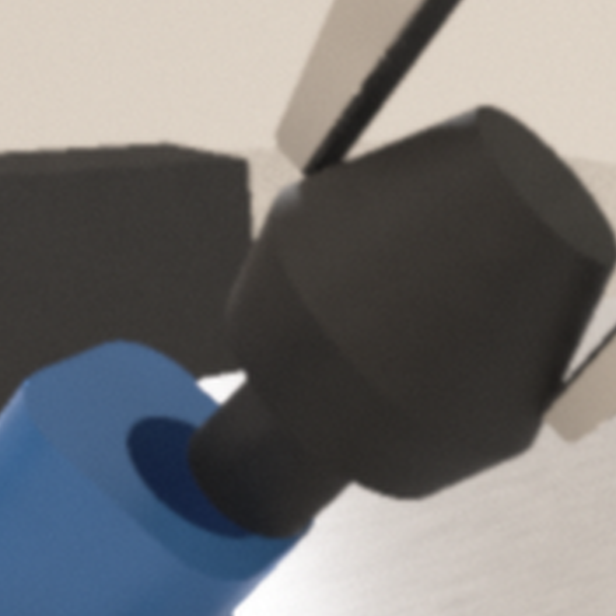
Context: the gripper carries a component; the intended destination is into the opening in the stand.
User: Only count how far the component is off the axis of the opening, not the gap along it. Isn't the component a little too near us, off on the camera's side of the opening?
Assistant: No
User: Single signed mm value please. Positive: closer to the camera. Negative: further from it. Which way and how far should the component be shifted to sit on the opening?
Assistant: 5.5
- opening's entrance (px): [200, 476]
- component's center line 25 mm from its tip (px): [331, 400]
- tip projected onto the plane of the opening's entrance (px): [242, 489]
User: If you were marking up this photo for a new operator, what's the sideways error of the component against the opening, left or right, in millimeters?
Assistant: Right, 6.8 mm
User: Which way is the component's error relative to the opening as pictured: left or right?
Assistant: Right
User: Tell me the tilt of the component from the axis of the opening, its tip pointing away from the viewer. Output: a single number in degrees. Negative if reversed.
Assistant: 1
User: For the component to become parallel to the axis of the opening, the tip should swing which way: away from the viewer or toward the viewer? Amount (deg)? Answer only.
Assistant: 1° toward
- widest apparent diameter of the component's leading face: 139 px
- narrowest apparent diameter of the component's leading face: 71 px
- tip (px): [245, 485]
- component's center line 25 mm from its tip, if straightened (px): [325, 394]
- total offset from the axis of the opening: 0.87 cm
